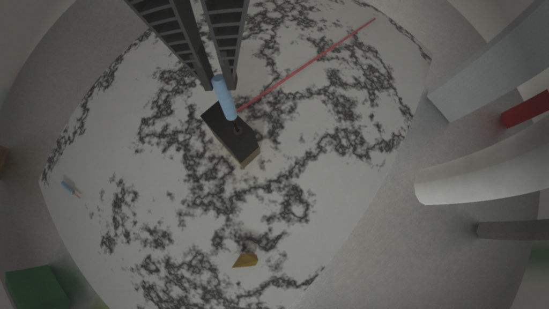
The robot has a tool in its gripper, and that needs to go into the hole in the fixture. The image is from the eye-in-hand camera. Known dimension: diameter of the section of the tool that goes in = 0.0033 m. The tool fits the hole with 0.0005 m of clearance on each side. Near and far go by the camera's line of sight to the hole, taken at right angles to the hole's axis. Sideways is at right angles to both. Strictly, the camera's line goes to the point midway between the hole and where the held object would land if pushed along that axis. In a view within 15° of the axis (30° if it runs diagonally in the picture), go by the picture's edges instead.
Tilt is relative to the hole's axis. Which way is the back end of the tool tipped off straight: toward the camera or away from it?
The back end is tipped toward the camera.
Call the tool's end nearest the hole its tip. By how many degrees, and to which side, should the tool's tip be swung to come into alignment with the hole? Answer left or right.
3 degrees, right
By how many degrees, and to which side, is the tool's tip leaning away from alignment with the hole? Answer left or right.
3 degrees, left
